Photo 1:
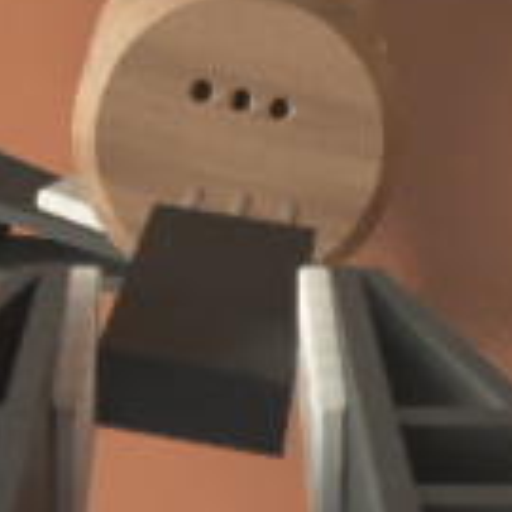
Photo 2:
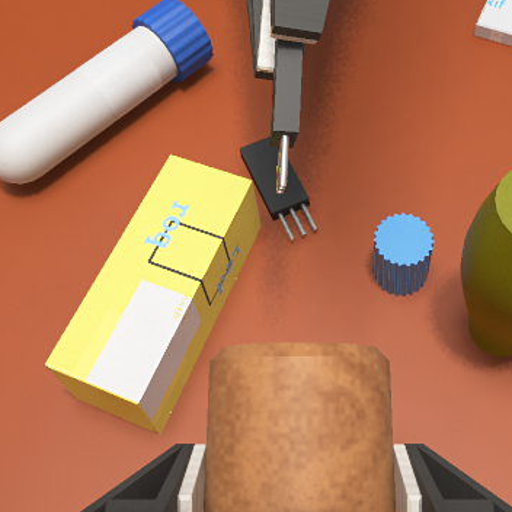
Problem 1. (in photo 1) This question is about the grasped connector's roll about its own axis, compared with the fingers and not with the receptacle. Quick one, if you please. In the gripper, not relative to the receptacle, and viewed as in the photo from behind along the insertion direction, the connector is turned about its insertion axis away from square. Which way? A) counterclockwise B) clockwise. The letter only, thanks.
B
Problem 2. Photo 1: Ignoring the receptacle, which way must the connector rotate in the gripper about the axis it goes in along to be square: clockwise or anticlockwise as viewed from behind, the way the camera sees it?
anticlockwise
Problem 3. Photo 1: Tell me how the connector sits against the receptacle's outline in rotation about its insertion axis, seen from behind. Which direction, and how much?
Counterclockwise, 6 degrees
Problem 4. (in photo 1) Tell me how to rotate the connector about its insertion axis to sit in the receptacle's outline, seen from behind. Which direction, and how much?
Clockwise, 6 degrees
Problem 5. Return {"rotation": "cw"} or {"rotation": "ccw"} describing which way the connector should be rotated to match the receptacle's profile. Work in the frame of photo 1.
{"rotation": "cw"}
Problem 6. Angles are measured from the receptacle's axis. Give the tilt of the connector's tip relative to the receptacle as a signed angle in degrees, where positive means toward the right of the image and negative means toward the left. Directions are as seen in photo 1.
+6°
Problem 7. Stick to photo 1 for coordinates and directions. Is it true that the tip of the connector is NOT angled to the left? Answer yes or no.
yes
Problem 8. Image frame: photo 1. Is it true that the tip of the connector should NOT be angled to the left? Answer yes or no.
no
